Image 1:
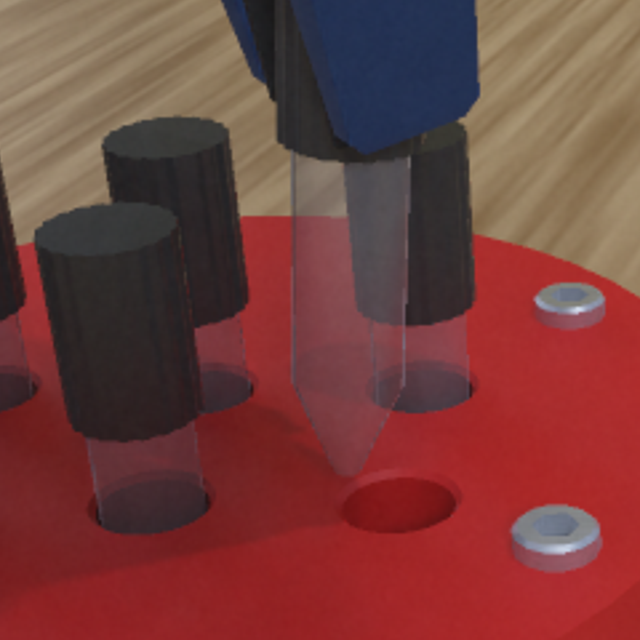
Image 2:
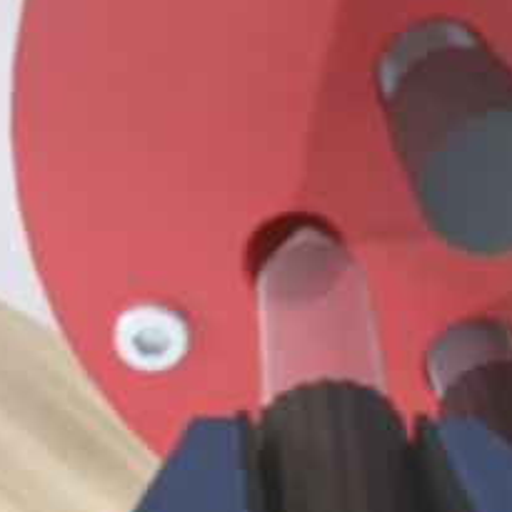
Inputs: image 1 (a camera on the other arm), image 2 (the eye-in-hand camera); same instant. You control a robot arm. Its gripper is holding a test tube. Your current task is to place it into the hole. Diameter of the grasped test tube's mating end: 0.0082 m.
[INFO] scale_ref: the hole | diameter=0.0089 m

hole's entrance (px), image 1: [398, 499]
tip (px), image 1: [347, 469]
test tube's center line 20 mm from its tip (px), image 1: [350, 220]
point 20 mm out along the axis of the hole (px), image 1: [378, 262]
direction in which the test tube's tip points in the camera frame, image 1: [-0.07, 0.87, 0.49]
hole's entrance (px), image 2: [297, 261]
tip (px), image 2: [306, 239]
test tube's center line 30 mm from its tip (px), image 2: [332, 482]
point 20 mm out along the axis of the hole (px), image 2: [319, 381]
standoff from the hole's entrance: 3.8 mm
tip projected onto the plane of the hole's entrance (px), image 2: [302, 220]
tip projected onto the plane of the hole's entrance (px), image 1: [351, 512]
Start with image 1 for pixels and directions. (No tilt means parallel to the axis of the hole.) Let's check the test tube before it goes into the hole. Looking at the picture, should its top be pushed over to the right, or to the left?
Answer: Left
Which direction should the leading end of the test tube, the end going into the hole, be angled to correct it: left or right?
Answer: right
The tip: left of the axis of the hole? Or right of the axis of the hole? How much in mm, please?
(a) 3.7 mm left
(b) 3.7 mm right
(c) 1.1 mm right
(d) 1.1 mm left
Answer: a
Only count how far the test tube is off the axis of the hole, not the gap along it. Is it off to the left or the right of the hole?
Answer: left
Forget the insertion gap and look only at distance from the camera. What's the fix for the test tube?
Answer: Move it away from the camera.
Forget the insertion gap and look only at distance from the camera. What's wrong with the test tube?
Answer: Too close to the camera.
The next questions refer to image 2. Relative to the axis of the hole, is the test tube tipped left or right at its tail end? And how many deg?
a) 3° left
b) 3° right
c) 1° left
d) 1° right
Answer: a
